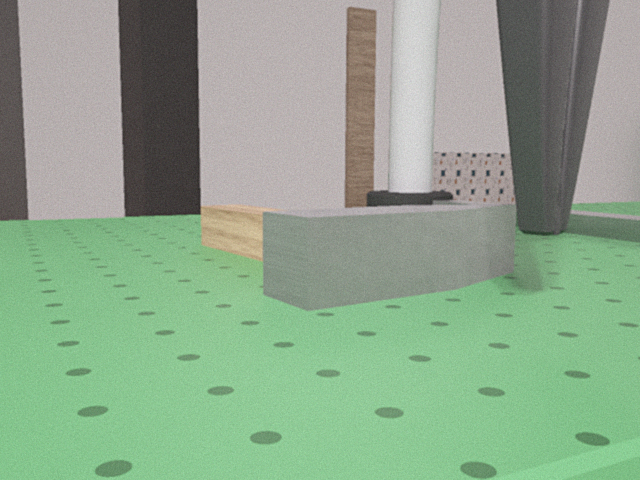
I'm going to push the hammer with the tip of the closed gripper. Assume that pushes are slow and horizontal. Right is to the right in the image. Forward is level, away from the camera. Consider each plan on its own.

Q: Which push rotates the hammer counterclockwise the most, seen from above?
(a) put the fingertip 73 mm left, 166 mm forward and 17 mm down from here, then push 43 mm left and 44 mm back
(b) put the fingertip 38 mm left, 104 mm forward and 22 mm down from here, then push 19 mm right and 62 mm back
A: (a)

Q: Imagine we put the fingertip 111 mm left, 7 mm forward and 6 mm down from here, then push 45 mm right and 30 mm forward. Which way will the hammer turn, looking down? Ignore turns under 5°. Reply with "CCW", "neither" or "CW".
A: neither

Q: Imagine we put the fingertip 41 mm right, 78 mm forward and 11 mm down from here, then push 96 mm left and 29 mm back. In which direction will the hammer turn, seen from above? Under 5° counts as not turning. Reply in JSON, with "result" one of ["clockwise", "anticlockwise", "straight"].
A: {"result": "anticlockwise"}
